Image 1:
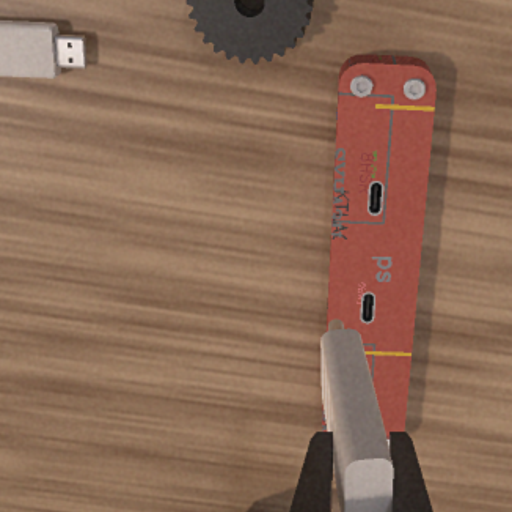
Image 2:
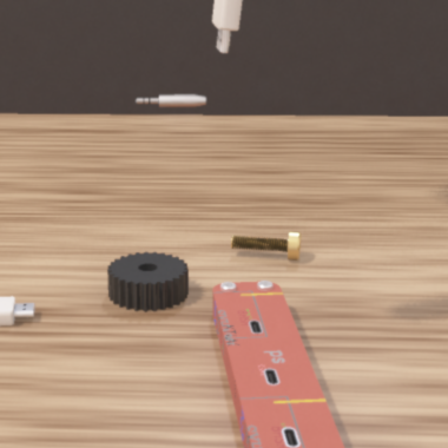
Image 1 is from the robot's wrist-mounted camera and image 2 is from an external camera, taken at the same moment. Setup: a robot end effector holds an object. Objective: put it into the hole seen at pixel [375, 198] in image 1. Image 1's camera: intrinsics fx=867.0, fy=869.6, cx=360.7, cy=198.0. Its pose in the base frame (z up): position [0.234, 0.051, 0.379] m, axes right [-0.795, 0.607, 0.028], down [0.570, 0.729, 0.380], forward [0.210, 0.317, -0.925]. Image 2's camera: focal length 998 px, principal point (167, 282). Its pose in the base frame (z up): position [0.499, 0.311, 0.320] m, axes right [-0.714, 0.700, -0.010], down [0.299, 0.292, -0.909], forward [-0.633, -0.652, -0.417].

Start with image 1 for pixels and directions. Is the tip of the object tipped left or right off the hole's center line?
left
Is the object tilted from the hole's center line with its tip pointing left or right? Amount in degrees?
left, 6°
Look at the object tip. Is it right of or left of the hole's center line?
left
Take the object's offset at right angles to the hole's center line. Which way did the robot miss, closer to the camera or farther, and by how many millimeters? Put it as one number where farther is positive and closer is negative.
-11.9 mm
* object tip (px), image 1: (335, 341)
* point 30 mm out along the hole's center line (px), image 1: (381, 248)
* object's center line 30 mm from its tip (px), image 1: (361, 464)
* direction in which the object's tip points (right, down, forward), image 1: [-0.13, -0.37, 0.92]
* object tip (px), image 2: (222, 50)
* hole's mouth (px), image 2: (255, 327)
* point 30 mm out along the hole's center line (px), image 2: (258, 241)
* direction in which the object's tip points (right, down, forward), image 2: [-0.10, 0.91, 0.40]
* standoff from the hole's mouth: 87.2 mm
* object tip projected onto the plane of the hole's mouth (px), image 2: (218, 313)
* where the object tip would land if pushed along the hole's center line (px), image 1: (335, 157)
